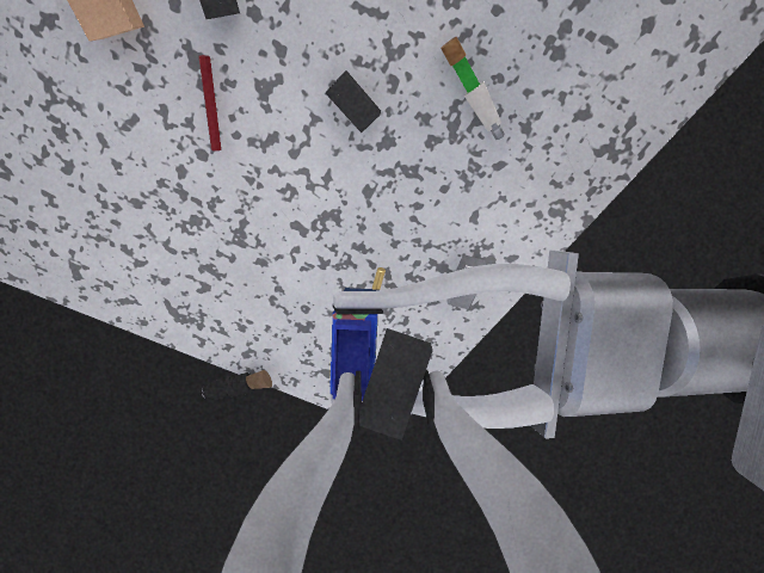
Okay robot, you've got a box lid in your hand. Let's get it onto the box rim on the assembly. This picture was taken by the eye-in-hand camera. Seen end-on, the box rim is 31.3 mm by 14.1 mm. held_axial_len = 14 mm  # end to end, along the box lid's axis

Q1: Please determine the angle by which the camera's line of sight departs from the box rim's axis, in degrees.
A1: 20°
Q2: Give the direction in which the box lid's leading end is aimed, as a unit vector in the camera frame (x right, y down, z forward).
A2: [0.06, -0.07, 1.00]
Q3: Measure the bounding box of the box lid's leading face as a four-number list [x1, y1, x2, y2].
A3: [359, 327, 430, 425]
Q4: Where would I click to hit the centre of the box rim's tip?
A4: (351, 363)
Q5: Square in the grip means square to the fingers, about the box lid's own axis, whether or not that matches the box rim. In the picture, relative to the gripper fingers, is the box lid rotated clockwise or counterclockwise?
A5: It's rotated clockwise.
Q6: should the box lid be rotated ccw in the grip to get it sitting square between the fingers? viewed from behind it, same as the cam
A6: yes
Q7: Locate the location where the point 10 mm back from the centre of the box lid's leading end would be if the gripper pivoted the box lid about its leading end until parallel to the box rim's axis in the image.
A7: (395, 387)
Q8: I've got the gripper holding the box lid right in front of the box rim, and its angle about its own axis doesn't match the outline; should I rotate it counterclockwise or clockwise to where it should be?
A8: Rotate it 15° counterclockwise.
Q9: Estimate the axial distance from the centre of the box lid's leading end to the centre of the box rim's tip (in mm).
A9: 2.3 mm
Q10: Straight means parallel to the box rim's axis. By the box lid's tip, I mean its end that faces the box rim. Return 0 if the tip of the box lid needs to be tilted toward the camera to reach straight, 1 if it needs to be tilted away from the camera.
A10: 0
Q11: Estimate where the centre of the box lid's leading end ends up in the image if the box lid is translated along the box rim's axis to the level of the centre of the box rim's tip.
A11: (394, 375)
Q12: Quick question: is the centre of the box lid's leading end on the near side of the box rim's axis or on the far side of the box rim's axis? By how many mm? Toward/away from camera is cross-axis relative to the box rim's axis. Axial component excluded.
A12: far side, 3.5 mm
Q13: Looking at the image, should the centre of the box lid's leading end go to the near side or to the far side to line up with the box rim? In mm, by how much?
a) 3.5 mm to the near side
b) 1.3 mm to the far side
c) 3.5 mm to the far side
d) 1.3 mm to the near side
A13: a
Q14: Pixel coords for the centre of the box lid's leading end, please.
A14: (394, 377)
